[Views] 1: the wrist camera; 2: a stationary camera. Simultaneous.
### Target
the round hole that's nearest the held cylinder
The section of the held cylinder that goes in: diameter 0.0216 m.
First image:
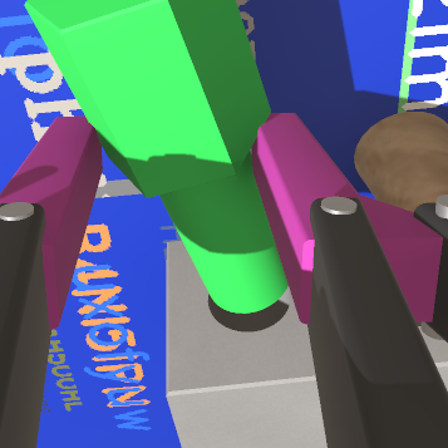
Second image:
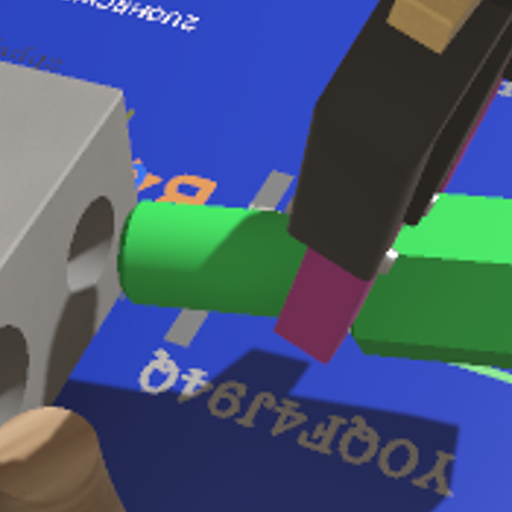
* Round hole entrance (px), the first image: (248, 297)
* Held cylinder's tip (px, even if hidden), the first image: (251, 280)
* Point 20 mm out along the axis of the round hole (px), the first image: (241, 244)
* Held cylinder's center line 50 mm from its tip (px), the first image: (187, 135)
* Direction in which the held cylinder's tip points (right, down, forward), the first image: [0.32, 0.73, 0.60]
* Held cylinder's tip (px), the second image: (130, 251)
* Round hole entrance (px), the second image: (91, 246)
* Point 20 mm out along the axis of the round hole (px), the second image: (177, 269)
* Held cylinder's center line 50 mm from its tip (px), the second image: (367, 272)
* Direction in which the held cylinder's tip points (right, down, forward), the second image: [-0.98, -0.07, 0.19]
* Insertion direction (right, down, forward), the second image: [-0.93, -0.22, 0.28]
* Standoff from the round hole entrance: 1.02 cm
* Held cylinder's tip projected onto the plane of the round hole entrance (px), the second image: (87, 239)
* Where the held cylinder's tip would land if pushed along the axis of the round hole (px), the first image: (254, 306)
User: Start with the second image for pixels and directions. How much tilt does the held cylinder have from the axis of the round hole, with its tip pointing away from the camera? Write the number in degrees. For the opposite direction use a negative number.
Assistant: -4
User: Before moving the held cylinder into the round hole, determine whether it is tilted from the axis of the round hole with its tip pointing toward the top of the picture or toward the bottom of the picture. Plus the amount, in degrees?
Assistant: Down, 10°
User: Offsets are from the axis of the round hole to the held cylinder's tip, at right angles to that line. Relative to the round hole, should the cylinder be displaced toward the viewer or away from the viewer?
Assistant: Away from the viewer
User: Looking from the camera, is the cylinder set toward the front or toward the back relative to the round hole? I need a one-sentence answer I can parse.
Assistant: It is set toward the front.
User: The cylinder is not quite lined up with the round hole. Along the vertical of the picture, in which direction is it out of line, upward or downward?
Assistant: Upward
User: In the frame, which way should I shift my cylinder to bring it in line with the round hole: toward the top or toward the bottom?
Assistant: bottom
